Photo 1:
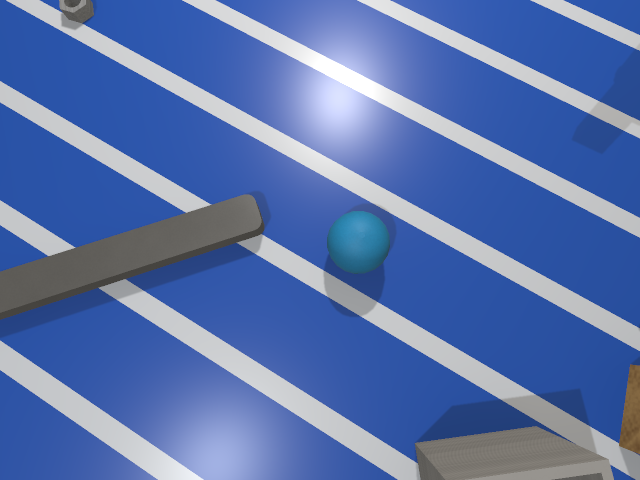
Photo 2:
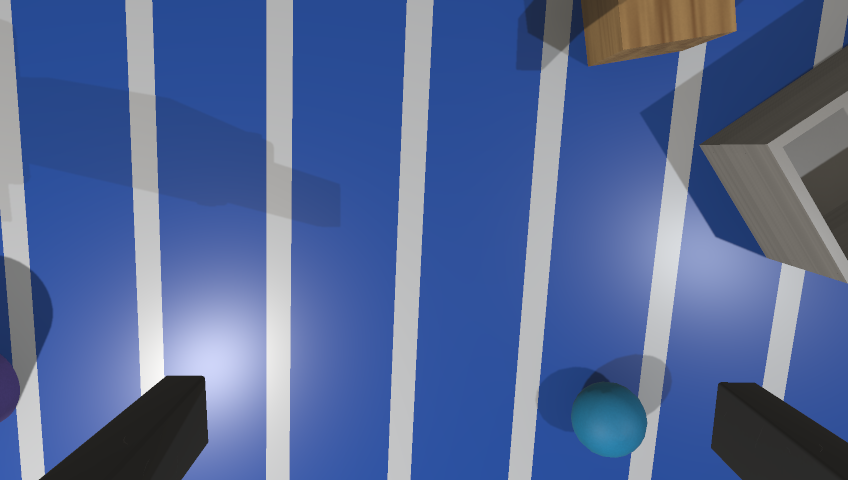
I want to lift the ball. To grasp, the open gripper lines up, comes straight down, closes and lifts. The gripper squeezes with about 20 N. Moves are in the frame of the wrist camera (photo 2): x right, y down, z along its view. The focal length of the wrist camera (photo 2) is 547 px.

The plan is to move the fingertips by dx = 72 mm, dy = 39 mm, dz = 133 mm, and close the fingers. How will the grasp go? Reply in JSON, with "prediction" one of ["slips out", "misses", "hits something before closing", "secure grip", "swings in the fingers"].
{"prediction": "secure grip"}

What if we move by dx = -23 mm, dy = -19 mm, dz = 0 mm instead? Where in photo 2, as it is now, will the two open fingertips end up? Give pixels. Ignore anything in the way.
(97, 320) and (605, 327)
